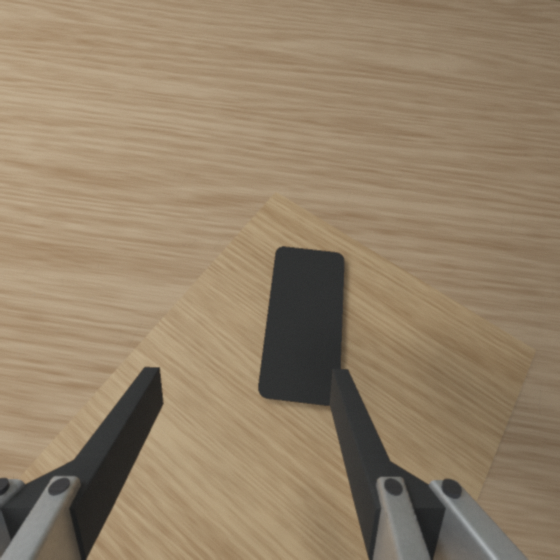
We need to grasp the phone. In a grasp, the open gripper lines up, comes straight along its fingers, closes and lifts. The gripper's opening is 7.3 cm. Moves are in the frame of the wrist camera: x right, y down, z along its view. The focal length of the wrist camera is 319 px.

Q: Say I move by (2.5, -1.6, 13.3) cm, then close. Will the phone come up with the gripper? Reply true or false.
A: false

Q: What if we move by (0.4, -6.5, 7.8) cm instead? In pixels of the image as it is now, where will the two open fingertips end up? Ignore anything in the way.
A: (210, 251) and (318, 253)

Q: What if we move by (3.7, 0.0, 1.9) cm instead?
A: (251, 373) and (399, 374)

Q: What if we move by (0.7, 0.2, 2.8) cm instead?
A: (196, 371) and (336, 373)

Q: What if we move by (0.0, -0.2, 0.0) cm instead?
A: (162, 382) and (331, 383)
